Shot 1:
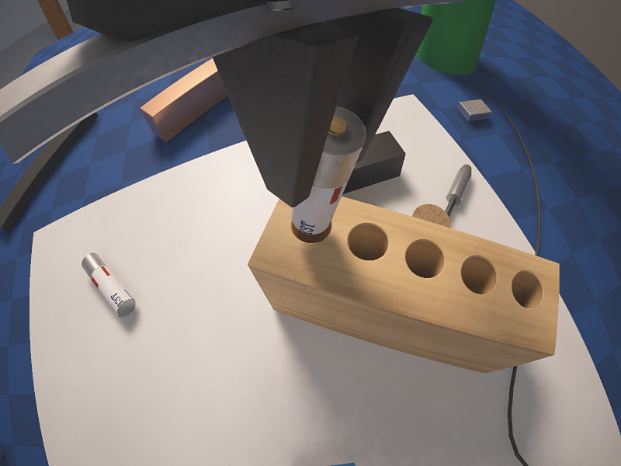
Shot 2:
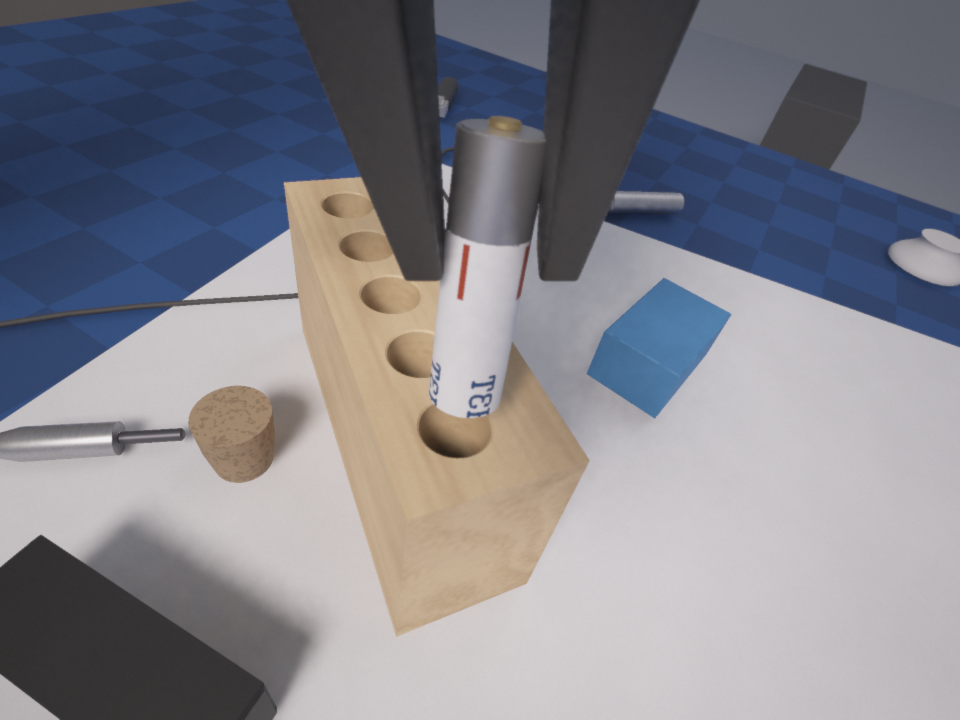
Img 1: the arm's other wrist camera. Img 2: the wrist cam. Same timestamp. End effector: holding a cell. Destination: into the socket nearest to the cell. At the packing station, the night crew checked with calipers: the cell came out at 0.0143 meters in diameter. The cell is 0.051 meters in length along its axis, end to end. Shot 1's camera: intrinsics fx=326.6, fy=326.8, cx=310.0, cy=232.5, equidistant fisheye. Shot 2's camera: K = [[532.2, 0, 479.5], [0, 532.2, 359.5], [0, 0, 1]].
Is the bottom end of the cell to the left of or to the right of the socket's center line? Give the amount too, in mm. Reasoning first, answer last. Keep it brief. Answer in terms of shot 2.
Lower end at (464, 396), socket at (455, 425)
Gap along the axis ≈ 8.5 mm
Pushed straight in, it lands at (459, 422)
Its miss has a component of 3.3 px to the right
Scale that way ≈ 4.78 px/mm
Offset = 3.3 / 4.78 = 0.7 mm
Answer: 0.7 mm right
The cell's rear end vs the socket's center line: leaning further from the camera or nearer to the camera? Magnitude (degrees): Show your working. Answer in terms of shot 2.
If it were straight, the cell would be seen about 41° from end-on
It's seen about 53° from end-on
Its rear end leans 53 - 41 = 12° further from the camera, so its lower end points nearer to the camera
Answer: 12° further
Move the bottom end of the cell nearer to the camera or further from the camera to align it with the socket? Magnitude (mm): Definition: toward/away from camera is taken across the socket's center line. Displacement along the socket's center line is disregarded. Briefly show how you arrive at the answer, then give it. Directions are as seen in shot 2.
Shot 2: lower end at (464, 396), socket at (455, 425)
Shot 1: lower end at (311, 216), socket at (311, 224)
Let g be the gap along the axis, d the offset away from shot 2's camera, and s the offset to the right in shot 2
s ≈ 0.7 mm
In shot 2 it looks 6.1 mm out along the axis: 0.61 g + 0.79 d = 6.1
In shot 1 it looks 3.1 mm out along the axis: 0.5 g - 0.71 d - 0.5 s = 3.1
Solving: g = 8.5 mm, d = 1.1 mm
Answer: 1.1 mm nearer
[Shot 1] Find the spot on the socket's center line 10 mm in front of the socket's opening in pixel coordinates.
(310, 210)
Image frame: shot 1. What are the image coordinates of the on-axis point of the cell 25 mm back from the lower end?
(320, 182)
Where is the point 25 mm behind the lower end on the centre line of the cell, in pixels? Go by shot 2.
(481, 282)
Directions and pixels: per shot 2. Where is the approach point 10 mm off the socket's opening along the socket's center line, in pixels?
(461, 394)
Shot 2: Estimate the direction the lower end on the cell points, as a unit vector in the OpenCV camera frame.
[-0.13, 0.83, 0.54]
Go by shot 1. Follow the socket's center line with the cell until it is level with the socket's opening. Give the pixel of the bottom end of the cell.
(312, 227)
